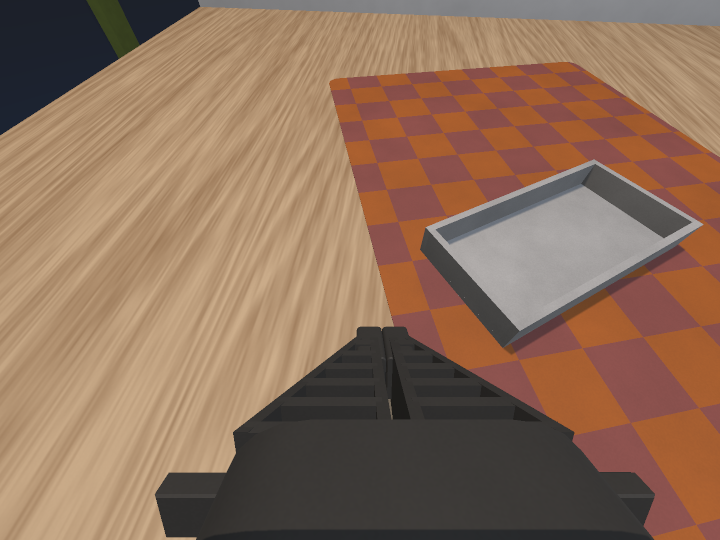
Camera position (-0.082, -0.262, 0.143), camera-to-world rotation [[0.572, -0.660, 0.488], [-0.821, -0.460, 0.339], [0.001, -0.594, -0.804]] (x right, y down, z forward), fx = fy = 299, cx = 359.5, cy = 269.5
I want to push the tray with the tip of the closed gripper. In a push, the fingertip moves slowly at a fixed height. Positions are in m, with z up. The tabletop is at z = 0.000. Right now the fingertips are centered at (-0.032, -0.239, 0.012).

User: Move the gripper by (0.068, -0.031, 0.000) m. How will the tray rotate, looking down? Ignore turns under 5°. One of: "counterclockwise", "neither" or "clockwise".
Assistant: neither

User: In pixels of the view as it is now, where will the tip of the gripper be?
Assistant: (498, 277)

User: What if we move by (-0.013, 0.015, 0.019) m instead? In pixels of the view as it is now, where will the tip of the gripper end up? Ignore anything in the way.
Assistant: (336, 331)

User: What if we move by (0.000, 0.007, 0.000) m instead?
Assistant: (369, 337)

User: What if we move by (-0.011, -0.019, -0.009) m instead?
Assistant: (404, 395)
